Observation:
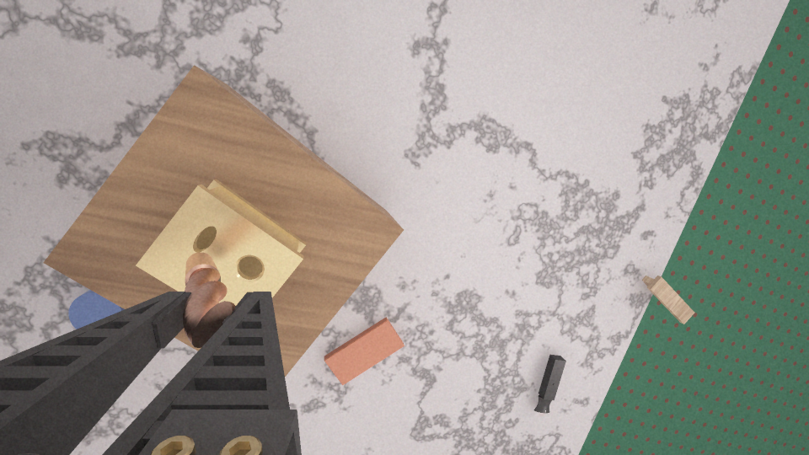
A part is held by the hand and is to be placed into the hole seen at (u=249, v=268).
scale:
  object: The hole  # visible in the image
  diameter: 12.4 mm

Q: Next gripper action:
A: Tilt the part's tail end 17° left and 9° down in the image, pivoting on its leading end. Move the part 19.0 mm right and 7.6 mm down in the image. Then guide it straight in.

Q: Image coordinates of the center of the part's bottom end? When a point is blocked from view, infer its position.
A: (199, 264)

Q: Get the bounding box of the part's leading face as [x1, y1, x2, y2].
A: [188, 254, 210, 274]

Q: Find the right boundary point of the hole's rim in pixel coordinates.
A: (262, 268)

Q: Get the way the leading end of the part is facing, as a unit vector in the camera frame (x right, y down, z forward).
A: [-0.47, -0.03, 0.88]

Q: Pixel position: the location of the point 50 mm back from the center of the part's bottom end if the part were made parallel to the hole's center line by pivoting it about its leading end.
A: (157, 306)

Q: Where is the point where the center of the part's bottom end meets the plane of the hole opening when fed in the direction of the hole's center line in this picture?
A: (207, 256)
